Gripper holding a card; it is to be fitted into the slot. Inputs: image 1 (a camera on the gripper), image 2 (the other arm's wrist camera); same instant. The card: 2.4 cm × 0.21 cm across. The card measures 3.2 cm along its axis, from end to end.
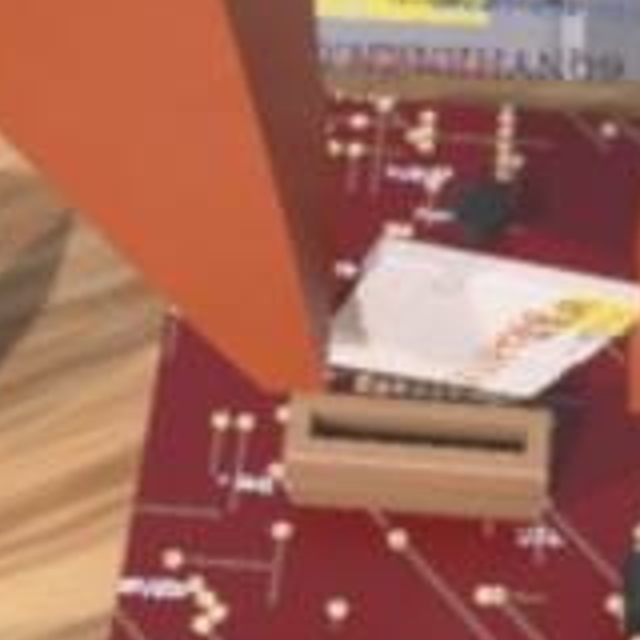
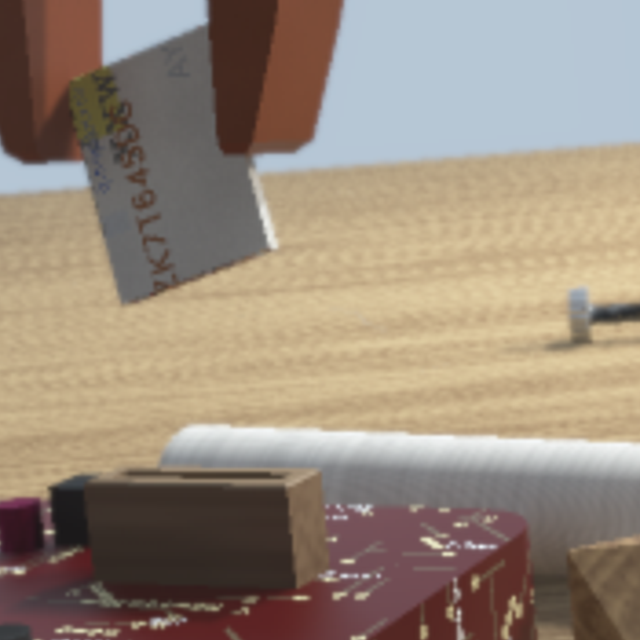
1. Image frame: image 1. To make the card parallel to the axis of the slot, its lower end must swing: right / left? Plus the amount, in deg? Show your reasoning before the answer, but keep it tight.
Lower end at (417, 368)
30 mm back along its center line: (514, 280)
If it were straight, that would be at (413, 203)
The difference has a component of 98.8 px right
At about 11.84 px/mm, that's 98.8 / 11.84 = 8.3 mm
Its top leans asin(8.3 / 30) = 16° that way, so its lower end points left
Answer: right, 16 deg
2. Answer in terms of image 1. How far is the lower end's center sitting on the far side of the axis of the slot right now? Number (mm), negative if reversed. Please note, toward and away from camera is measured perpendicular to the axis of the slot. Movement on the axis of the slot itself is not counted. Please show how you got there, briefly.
Image 1: lower end at (417, 368), slot at (418, 432)
Image 2: lower end at (199, 277), slot at (201, 475)
Let g be the gap along the axis, d the offset away from image 1's camera, and s the offset to the right in image 1
s ≈ 0.0 mm
In image 1 it looks 6.5 mm out along the axis: 0.43 g + 0.9 d = 6.5
In image 2 it looks 26.0 mm out along the axis: 0.98 g - 0.2 d + 0.1 s = 26.0
Solving: g = 25.5 mm, d = -5.0 mm
Answer: -5.0
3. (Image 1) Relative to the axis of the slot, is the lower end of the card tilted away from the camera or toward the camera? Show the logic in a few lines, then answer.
Lower end at (417, 368)
30 mm back along its center line: (514, 280)
If it were straight, that would be at (413, 203)
The difference has a component of 66.3 px toward the camera
At about 10.1 px/mm, that's 66.3 / 10.1 = 6.6 mm
Its top leans asin(6.6 / 30) = 13° that way, so its lower end points away from the camera
Answer: away
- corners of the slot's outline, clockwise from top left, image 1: (311, 410), (528, 426), (526, 453), (307, 437)
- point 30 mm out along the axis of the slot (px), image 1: (415, 303)
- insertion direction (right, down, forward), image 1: [-0.03, 0.45, 0.90]
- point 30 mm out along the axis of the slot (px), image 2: (178, 251)
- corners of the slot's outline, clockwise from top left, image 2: (111, 476), (126, 470), (292, 473), (279, 479)
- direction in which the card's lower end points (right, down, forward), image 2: [0.29, 0.95, -0.14]
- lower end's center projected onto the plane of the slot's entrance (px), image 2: (218, 465)
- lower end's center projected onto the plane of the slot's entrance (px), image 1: (419, 471)
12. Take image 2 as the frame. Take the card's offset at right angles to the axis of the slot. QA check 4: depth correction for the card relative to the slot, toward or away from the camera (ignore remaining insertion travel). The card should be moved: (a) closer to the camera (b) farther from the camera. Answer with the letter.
a
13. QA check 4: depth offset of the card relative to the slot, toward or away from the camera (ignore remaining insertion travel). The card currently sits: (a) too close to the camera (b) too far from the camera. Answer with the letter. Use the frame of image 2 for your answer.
b
